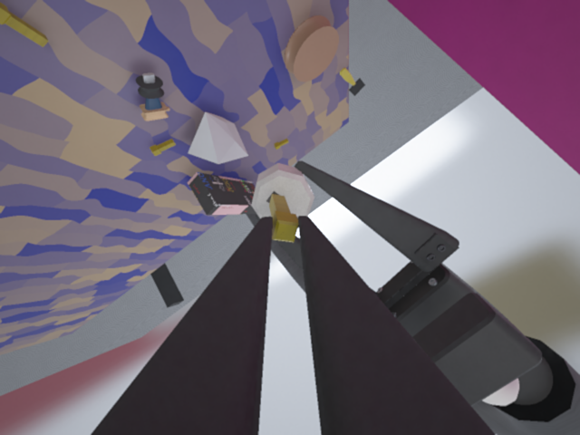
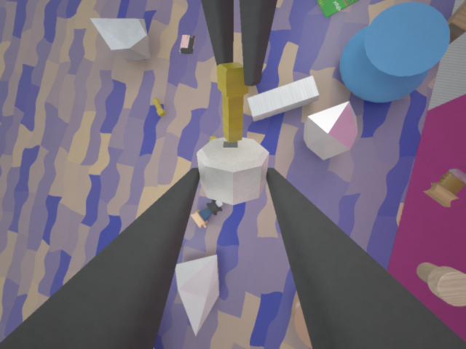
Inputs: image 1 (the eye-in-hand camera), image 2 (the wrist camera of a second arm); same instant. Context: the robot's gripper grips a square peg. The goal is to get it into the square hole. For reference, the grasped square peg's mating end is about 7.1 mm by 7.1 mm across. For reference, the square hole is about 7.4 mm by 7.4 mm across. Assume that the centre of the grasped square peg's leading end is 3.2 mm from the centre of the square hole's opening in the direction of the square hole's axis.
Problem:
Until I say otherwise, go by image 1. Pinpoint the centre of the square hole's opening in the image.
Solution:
[275, 199]
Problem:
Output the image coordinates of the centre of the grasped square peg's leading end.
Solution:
[276, 200]
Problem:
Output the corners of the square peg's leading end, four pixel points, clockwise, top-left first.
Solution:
[272, 194], [283, 196], [280, 206], [269, 204]
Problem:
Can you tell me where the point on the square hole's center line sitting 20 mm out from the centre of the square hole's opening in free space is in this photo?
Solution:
[275, 213]
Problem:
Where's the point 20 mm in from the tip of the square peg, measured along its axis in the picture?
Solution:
[281, 218]
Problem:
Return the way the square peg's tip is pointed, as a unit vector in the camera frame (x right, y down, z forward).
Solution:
[-0.17, -0.47, 0.86]
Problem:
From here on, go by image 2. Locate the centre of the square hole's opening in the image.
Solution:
[230, 144]
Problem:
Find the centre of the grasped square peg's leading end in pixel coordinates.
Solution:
[232, 138]
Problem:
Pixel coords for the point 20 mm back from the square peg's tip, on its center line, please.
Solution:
[232, 98]
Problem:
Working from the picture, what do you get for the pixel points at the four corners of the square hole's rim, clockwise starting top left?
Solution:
[223, 141], [237, 141], [237, 147], [223, 147]
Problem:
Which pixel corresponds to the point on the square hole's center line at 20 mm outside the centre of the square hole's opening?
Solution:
[230, 104]
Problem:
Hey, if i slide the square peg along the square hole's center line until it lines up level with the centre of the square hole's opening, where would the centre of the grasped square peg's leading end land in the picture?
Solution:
[232, 144]
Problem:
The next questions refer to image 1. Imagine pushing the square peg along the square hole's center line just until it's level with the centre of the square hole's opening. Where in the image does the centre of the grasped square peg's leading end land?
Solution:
[276, 198]
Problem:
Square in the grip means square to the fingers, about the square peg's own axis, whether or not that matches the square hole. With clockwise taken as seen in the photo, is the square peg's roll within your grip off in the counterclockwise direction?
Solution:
No
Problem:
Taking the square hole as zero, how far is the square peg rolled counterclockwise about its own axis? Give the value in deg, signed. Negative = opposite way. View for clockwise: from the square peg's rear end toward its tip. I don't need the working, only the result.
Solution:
24
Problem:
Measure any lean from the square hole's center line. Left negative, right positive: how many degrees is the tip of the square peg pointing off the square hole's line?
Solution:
-7°
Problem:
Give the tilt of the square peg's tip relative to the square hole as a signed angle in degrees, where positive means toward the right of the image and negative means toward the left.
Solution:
-7°
